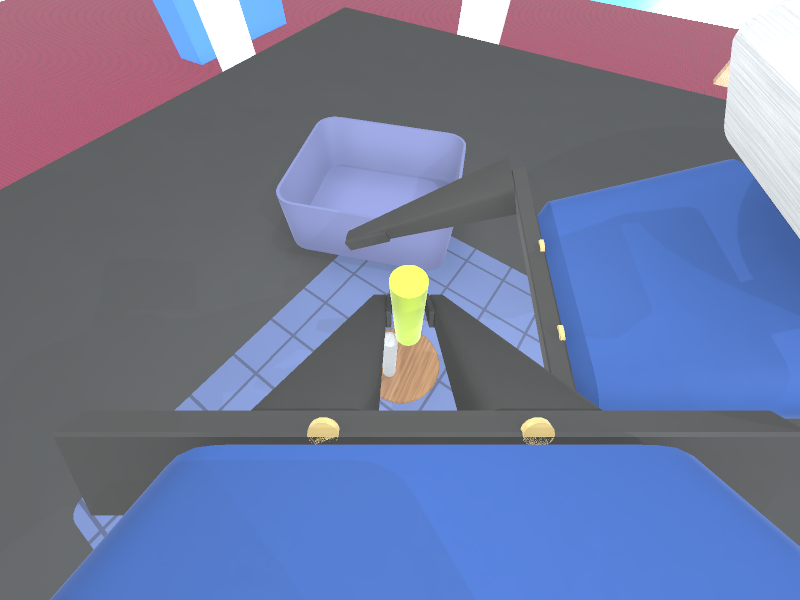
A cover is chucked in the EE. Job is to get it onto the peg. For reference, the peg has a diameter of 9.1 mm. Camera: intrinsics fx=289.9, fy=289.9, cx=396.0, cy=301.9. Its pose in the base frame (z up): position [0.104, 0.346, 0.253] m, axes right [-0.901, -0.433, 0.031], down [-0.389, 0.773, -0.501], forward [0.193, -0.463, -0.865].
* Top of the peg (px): [389, 337]
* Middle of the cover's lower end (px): [408, 334]
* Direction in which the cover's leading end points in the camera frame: [0.03, 0.48, 0.87]
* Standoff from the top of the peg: 0.6 mm
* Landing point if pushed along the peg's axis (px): [408, 334]
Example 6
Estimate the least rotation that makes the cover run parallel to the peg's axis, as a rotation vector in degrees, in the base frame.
[2, -3, 0]
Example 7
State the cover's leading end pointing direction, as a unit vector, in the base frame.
[-0.05, -0.04, -1.00]
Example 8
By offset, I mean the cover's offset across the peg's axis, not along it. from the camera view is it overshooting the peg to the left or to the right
to the right
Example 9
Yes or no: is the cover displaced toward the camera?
No
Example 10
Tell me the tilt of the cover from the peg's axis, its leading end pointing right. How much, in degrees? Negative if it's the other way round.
3
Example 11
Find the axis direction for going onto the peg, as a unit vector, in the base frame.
[0.00, 0.00, -1.00]
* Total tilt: 4°
